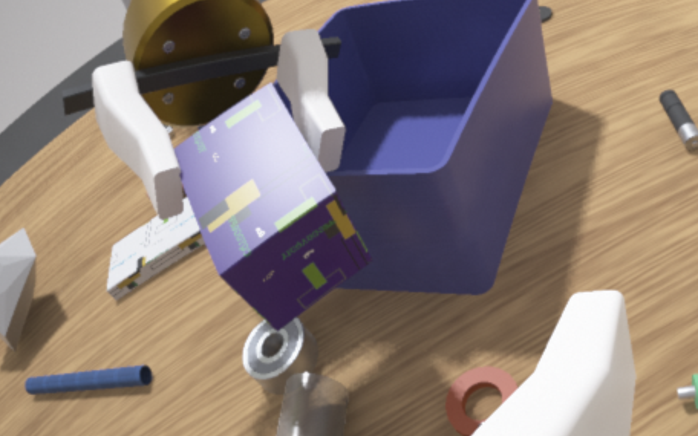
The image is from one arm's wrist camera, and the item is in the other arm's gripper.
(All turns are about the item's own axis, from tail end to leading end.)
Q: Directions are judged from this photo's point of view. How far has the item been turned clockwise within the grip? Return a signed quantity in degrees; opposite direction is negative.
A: -27

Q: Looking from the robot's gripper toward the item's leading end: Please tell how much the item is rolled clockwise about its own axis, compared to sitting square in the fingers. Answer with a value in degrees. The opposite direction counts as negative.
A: 27

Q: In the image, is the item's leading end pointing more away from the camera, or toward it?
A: Toward

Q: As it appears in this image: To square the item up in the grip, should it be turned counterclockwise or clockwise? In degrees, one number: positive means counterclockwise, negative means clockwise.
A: -27

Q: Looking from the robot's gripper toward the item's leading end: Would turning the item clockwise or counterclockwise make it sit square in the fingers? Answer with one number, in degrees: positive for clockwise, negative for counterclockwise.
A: -27
